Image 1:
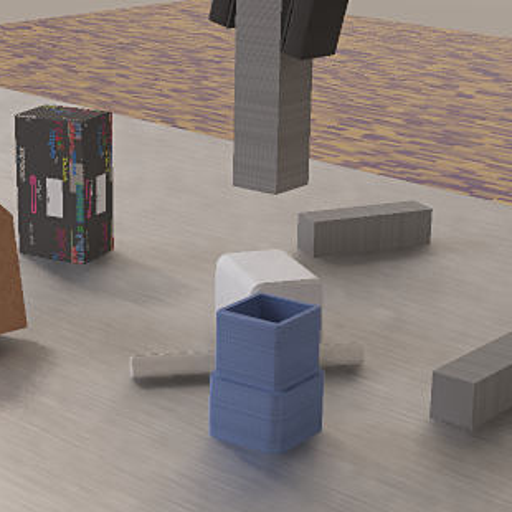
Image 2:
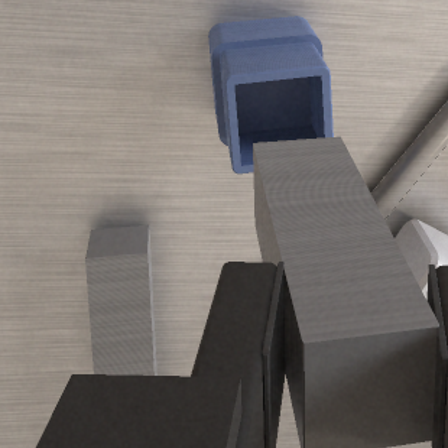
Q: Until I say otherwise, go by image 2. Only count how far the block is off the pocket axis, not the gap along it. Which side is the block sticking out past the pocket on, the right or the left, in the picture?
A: left
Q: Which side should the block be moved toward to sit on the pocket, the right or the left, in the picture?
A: right
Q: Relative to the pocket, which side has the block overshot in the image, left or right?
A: Left
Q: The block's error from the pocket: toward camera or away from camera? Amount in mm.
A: Toward camera, 4.5 mm.
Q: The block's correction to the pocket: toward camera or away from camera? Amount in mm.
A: Away from camera, 4.5 mm.
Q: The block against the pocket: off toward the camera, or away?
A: toward the camera
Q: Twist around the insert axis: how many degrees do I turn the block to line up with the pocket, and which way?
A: 2.8°, counterclockwise
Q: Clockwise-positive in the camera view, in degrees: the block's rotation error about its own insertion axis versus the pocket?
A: 2.8°
